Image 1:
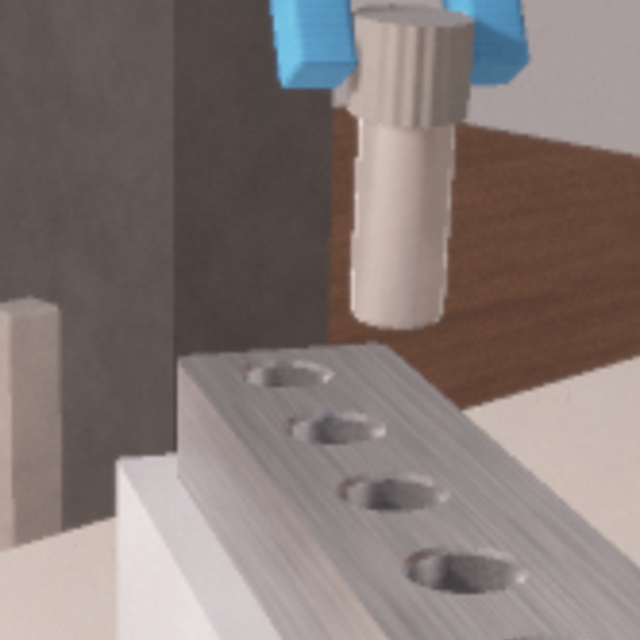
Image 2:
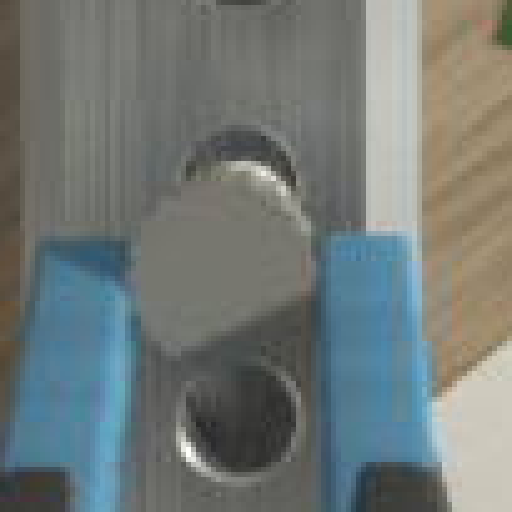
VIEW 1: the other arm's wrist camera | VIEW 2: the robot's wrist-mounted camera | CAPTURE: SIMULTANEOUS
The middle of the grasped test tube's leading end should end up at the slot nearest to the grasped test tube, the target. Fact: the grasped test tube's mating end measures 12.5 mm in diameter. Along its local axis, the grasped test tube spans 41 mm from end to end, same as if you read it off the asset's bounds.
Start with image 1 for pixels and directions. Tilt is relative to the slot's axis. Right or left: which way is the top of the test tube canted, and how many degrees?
Right, 2 degrees

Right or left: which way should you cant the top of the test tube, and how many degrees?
Left, 2 degrees

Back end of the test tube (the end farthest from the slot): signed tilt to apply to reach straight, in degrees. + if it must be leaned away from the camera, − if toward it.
4°

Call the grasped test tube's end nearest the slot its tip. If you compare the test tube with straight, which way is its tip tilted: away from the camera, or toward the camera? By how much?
Away from the camera, 4 degrees

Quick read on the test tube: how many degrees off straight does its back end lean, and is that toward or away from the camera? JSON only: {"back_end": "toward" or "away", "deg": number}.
{"back_end": "toward", "deg": 4}
